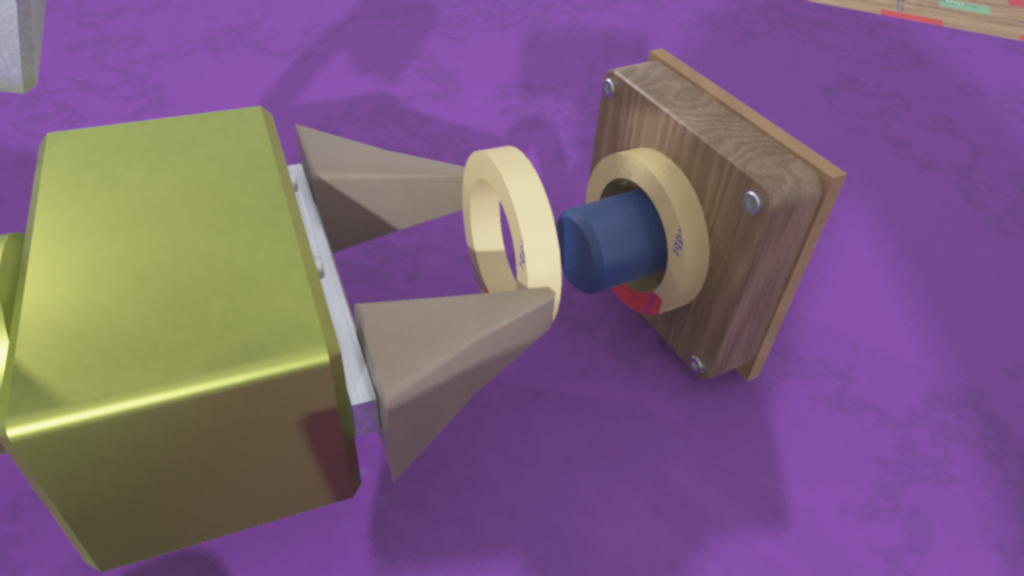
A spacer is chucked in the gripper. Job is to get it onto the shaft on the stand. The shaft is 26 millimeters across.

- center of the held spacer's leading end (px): [522, 238]
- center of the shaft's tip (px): [573, 253]
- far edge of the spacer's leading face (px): [497, 248]
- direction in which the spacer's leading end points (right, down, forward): [0.93, -0.21, 0.30]
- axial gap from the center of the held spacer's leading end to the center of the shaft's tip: 17.7 mm
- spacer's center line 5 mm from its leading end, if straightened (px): [506, 243]

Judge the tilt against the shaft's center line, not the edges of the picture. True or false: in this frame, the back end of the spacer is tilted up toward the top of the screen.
True

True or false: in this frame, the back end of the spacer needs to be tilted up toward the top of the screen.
False

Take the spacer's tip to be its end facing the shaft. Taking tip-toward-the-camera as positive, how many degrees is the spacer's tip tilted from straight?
4.5 degrees

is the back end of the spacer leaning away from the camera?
yes

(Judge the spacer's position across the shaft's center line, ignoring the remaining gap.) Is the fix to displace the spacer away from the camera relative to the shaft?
Yes
